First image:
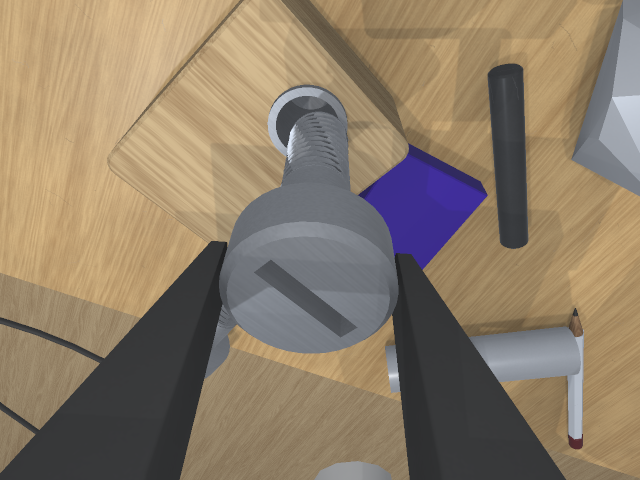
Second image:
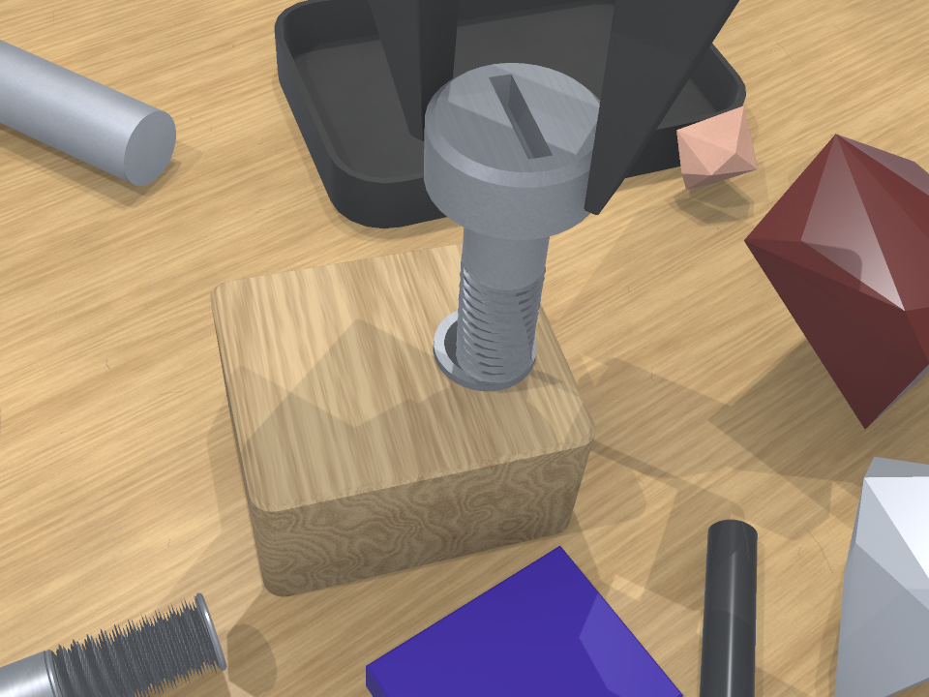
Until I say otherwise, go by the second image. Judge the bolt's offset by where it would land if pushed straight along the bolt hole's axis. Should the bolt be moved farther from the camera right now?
Yes
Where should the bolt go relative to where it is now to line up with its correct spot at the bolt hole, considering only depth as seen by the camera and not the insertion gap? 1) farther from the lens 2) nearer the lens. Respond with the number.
1
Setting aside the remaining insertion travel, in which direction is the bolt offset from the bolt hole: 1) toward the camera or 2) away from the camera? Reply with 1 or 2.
1
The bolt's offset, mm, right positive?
2.5 mm
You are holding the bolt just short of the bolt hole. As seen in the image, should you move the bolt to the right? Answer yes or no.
No
